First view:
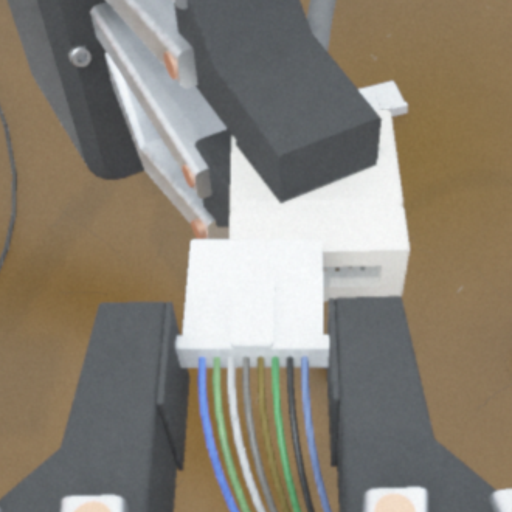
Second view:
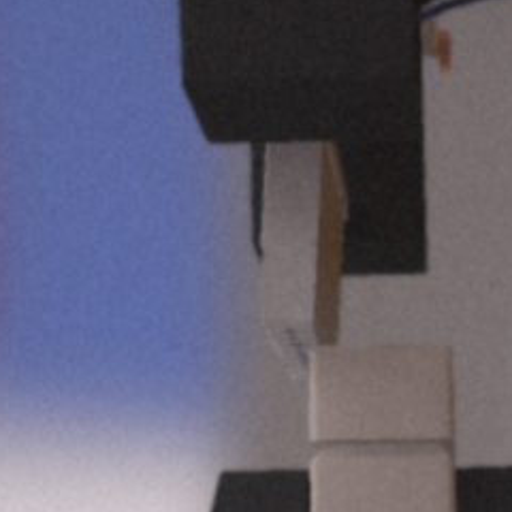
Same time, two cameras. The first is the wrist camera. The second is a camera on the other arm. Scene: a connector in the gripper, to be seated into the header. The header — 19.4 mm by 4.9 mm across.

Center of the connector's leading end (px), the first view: [257, 248]
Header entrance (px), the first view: [319, 277]
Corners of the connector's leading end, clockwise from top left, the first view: [191, 238], [321, 238], [321, 257], [195, 257]
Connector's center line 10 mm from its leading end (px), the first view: [255, 303]
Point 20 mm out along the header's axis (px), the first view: [324, 384]
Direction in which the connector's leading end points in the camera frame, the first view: [0.00, -0.87, 0.49]
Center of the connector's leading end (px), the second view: [301, 354]
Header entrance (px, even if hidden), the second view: [390, 386]
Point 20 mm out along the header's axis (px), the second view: [387, 195]
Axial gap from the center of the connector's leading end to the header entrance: 0.6 mm
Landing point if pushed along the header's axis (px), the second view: [301, 360]
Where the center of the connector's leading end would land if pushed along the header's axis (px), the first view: [257, 245]
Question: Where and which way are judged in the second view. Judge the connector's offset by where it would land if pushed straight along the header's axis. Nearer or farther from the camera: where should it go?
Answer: farther
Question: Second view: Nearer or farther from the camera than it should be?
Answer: nearer
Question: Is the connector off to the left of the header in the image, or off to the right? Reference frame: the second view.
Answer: It's off to the left.
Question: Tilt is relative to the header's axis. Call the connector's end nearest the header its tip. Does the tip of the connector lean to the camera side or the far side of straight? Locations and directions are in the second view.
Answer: It leans to the far side, by 2°.
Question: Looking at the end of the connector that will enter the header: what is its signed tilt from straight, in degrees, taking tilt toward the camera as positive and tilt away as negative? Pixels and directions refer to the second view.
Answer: -2°
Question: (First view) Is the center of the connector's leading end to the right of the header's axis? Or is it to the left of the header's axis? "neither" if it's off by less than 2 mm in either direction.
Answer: Left
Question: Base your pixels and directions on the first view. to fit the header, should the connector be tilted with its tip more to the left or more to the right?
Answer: left
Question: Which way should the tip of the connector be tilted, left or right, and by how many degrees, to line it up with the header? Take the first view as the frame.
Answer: Left, 2 degrees
